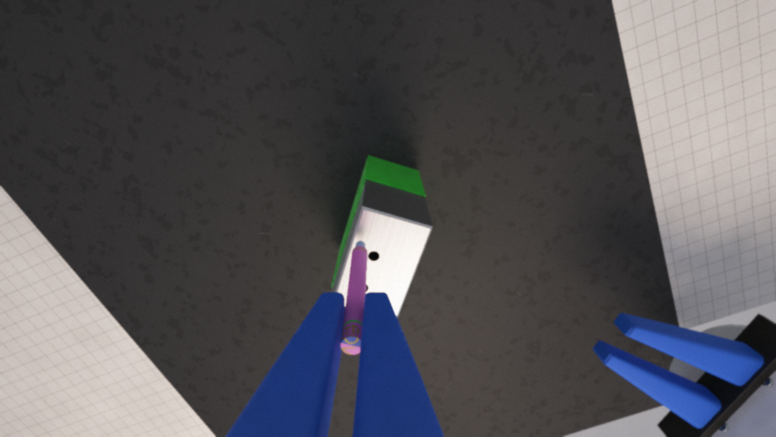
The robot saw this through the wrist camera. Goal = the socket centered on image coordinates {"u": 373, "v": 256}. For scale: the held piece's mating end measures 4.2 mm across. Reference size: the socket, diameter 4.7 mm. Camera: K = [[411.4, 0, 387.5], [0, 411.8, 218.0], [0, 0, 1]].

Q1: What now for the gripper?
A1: Shift the held piece 5.9 mm right and 7.0 mm farther from the camera. Then push it straight in.
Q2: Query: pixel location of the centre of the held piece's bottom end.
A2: [360, 245]
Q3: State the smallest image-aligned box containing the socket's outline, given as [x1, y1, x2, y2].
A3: [368, 251, 379, 261]
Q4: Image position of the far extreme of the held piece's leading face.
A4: [360, 249]
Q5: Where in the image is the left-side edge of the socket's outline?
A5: [368, 255]
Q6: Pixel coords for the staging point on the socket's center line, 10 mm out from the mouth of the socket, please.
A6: [373, 267]
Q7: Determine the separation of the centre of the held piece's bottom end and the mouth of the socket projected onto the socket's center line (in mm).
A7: 4.4
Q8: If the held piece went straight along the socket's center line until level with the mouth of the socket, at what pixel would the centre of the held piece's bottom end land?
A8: [361, 240]
